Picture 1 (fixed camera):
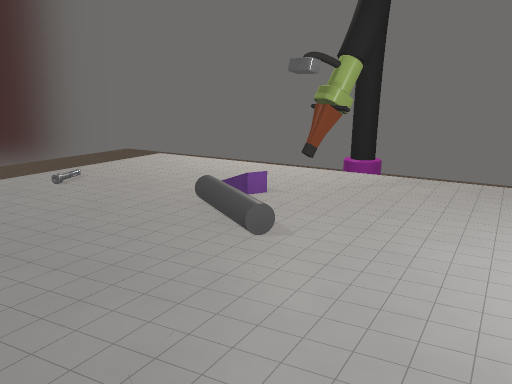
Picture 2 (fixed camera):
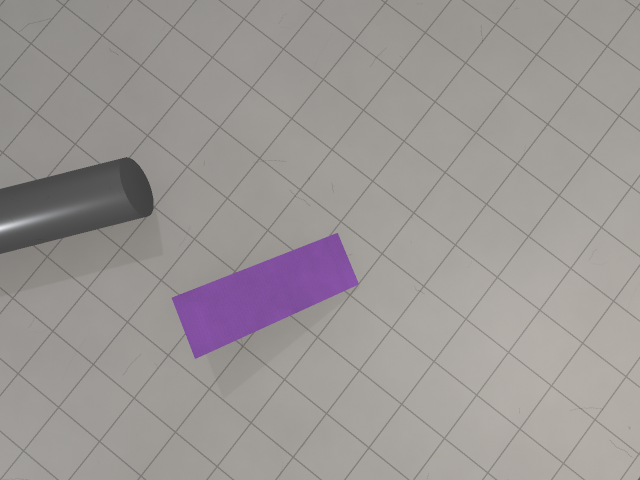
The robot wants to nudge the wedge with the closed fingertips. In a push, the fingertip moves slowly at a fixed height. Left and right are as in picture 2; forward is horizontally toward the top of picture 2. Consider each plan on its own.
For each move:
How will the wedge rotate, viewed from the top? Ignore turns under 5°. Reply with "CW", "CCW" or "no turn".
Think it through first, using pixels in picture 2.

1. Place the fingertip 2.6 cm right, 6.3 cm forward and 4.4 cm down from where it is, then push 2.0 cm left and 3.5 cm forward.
Center of mass: [252, 298]
Path: [255, 367] to [225, 313]
Looking along the push, its line passes 1.8 cm left of the center of mass.
Pushing on the left turns it clockwise.
Answer: CW

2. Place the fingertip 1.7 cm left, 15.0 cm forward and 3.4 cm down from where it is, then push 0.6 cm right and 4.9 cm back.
Center of mass: [252, 298]
Path: [188, 235] to [196, 312]
Looking along the push, its line passes 3.3 cm right of the center of mass.
Pushing on the right turns it counterclockwise.
Answer: CCW

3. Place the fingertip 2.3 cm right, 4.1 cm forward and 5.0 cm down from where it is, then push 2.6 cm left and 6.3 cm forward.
Center of mass: [252, 298]
Path: [251, 399] to [214, 304]
Looking along the push, its line passes 2.5 cm left of the center of mass.
Pushing on the left turns it clockwise.
Answer: CW
